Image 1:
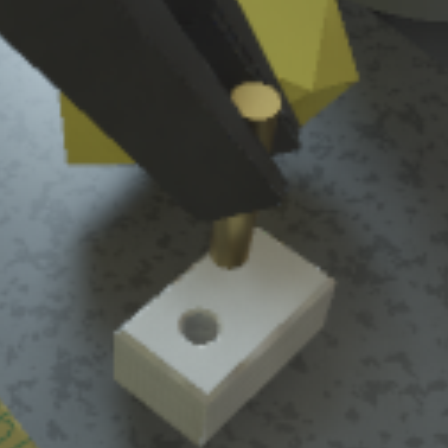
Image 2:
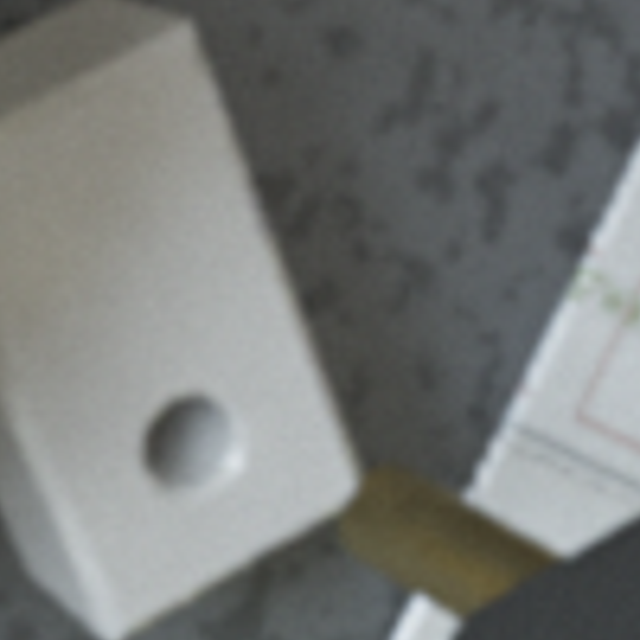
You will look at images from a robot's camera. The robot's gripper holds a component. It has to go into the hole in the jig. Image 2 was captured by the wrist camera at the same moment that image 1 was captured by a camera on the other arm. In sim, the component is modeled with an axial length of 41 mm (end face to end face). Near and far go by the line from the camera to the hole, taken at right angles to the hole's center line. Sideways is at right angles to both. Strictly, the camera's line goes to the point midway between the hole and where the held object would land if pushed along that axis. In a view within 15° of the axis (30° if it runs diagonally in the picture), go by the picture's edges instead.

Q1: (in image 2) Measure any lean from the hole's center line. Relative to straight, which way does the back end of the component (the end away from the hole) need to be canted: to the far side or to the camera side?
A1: Camera side
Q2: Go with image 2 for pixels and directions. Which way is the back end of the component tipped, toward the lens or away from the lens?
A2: Away from the lens
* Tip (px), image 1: [228, 252]
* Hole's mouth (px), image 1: [200, 326]
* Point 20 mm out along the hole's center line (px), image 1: [209, 263]
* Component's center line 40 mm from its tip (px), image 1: [255, 104]
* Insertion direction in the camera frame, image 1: [0.00, 0.48, 0.88]
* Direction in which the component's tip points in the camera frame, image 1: [0.00, 0.38, 0.93]
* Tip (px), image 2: [384, 514]
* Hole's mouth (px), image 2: [193, 445]
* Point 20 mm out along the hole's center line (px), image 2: [321, 530]
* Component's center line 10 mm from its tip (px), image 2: [474, 566]
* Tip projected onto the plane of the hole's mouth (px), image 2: [220, 411]
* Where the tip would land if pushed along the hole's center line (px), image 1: [216, 331]
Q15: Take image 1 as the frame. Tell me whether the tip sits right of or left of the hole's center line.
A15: Right
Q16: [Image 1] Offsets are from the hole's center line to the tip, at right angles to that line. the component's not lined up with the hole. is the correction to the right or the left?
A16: to the left
